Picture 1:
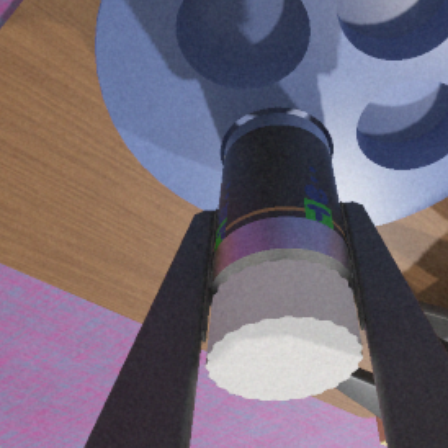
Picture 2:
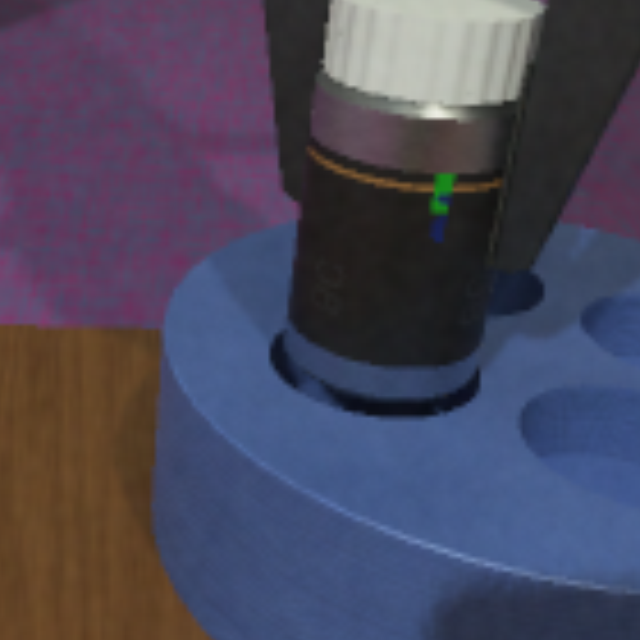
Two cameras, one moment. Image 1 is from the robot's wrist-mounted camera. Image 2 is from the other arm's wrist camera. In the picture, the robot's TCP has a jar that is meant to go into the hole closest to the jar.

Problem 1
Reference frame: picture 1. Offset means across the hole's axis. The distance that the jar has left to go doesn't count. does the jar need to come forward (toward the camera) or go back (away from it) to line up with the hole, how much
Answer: back, 1.3 mm
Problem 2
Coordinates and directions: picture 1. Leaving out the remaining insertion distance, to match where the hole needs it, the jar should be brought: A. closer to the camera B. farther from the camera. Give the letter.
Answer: B
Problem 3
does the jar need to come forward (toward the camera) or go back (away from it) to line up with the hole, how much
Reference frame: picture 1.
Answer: back, 1.3 mm
